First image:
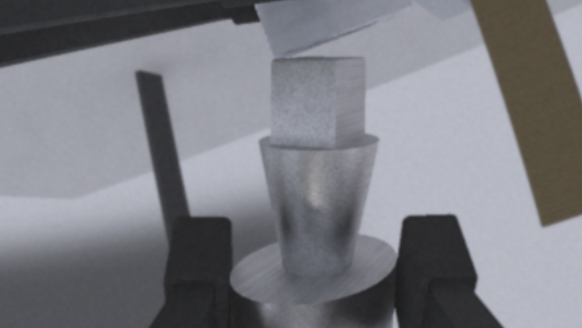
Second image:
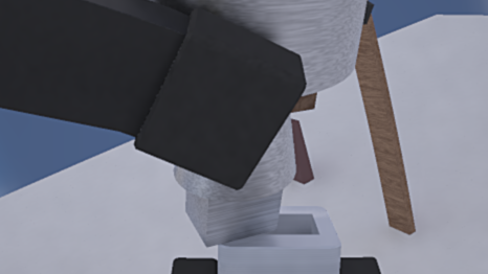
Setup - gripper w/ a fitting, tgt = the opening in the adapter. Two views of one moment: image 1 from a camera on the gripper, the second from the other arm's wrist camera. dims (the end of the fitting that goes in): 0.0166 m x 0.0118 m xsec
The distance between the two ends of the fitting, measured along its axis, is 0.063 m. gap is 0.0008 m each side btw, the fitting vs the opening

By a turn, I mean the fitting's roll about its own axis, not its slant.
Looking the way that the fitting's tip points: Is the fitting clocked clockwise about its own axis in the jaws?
No
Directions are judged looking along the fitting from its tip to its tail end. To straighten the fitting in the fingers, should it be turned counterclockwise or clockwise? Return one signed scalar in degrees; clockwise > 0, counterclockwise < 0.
-25
